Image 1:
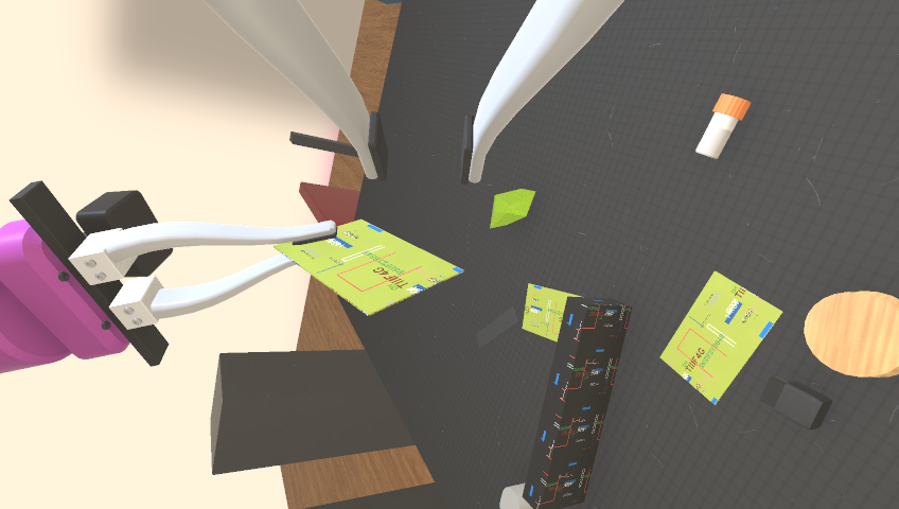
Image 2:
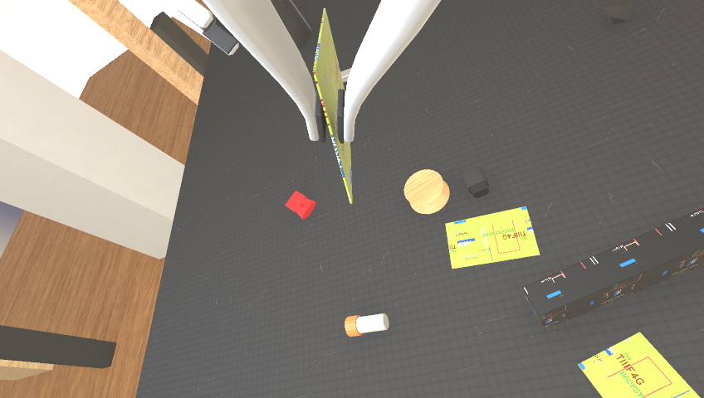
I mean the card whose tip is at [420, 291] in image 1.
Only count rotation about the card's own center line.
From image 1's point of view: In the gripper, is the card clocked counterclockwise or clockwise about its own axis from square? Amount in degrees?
clockwise, 14 degrees
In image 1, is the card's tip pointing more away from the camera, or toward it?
toward
